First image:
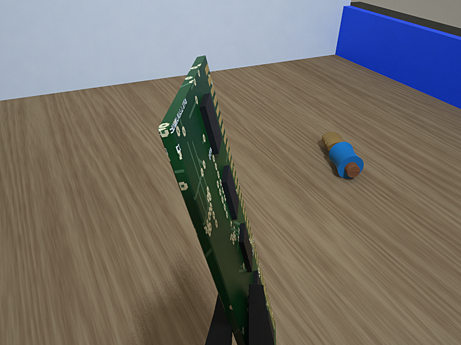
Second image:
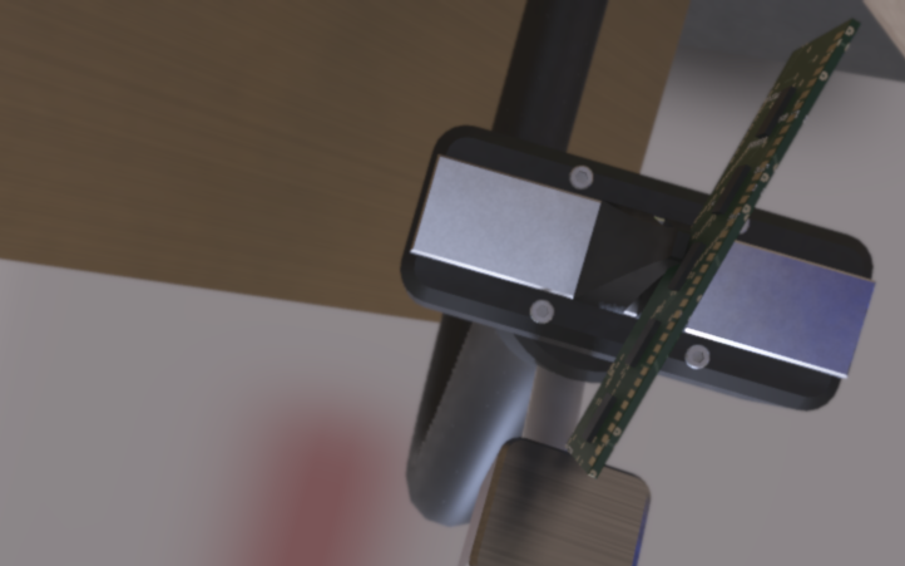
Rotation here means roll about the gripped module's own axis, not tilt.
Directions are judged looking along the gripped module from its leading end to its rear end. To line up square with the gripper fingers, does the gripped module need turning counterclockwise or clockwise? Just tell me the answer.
Counterclockwise
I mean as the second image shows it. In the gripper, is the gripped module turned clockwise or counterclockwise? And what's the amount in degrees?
Clockwise, 13°
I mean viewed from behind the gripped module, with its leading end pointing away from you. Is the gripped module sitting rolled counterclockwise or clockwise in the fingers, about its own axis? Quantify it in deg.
Counterclockwise, 13°
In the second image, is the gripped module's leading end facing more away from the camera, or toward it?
Toward
